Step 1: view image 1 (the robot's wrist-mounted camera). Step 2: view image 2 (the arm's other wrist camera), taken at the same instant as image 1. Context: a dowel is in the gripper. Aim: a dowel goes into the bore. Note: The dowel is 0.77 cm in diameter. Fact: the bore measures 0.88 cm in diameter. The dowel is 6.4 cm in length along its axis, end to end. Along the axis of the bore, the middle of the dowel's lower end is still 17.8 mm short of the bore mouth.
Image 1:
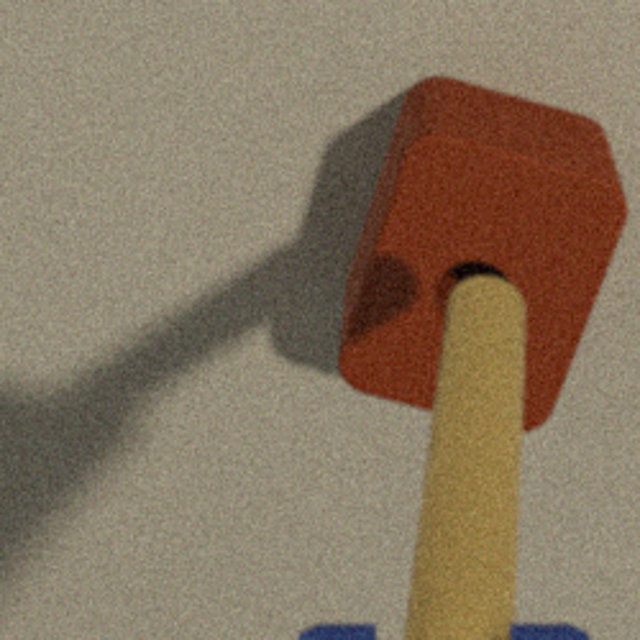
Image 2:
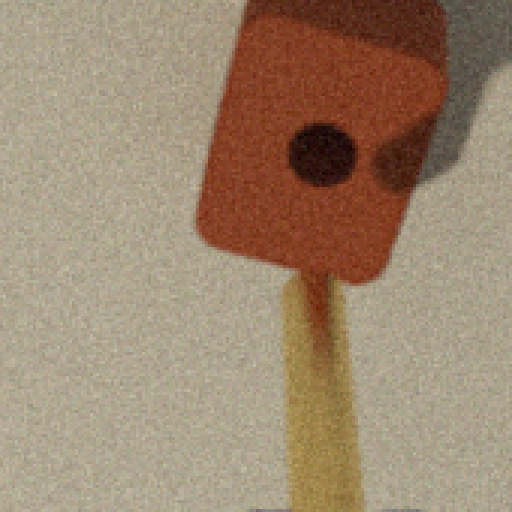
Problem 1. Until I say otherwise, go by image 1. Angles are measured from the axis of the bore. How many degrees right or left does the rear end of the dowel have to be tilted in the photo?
5° right.
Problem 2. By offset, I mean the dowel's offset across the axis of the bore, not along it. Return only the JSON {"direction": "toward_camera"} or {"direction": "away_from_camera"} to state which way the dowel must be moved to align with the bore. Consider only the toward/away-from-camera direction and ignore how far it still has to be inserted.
{"direction": "away_from_camera"}
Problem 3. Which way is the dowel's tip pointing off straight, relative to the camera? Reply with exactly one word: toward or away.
toward
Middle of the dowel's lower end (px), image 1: (486, 310)
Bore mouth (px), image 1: (473, 296)
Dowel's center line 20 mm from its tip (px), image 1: (474, 448)
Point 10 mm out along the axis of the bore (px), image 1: (476, 346)
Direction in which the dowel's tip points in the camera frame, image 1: [0.11, -0.35, 0.93]
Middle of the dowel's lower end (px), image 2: (313, 298)
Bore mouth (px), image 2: (322, 155)
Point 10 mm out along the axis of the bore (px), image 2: (318, 197)
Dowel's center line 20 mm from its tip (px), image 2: (319, 393)
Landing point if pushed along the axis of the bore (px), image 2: (320, 219)
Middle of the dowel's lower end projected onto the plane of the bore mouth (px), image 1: (479, 223)
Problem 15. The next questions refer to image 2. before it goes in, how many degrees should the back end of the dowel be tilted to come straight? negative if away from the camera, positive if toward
-3°
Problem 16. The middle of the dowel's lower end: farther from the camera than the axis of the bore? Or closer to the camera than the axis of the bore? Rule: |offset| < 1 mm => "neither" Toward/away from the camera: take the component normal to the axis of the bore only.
Farther
